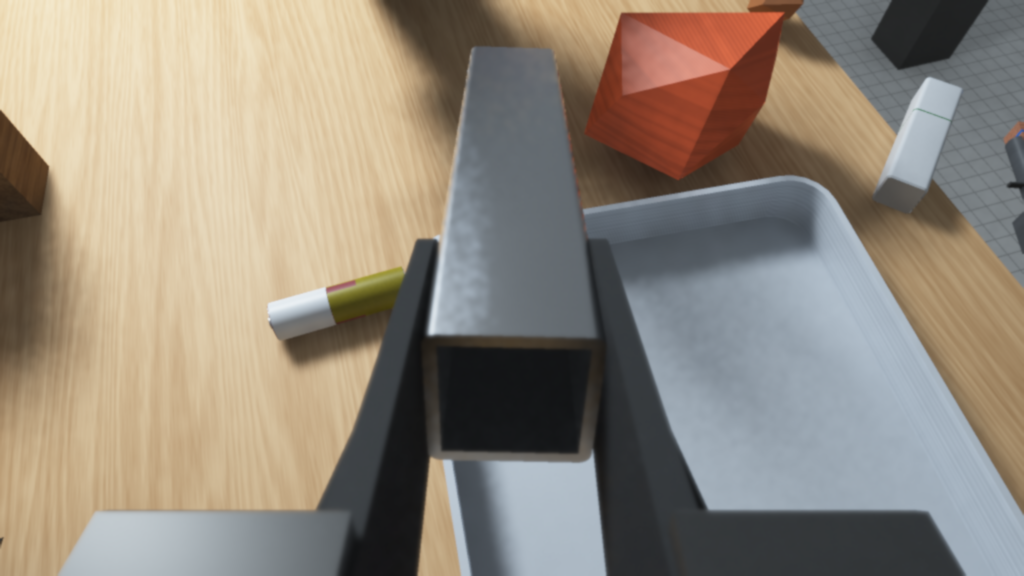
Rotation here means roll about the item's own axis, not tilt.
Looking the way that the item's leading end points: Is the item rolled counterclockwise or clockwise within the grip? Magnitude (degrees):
clockwise, 2 degrees
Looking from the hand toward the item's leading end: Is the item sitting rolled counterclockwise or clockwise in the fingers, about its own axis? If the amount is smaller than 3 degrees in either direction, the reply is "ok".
ok
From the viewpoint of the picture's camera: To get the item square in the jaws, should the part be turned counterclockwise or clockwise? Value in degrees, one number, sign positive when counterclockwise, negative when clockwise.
2
